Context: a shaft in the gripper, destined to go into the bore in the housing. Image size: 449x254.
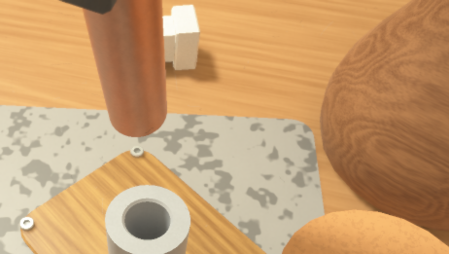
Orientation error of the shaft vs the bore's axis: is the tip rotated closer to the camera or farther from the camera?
farther

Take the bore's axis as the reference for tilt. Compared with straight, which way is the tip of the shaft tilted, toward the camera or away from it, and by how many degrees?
Away from the camera, 13°

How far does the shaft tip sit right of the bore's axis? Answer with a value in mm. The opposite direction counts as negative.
-3.0

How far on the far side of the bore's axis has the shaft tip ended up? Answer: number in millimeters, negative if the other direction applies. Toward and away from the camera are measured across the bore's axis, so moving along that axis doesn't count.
1.1

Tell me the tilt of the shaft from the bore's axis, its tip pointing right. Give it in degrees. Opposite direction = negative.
4

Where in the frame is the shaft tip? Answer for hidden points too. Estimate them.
[138, 114]

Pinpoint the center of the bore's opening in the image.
[147, 218]

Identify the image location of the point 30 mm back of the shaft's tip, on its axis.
[125, 28]

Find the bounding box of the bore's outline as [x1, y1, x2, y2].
[124, 200, 170, 238]

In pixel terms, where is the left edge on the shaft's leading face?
[115, 115]

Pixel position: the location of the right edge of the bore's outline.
[170, 219]

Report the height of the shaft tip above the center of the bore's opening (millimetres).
45.4 mm

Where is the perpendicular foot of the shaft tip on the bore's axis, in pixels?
[150, 118]

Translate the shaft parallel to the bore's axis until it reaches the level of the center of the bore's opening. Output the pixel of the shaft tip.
[138, 215]

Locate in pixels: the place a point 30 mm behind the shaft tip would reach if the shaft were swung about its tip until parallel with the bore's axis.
[138, 4]
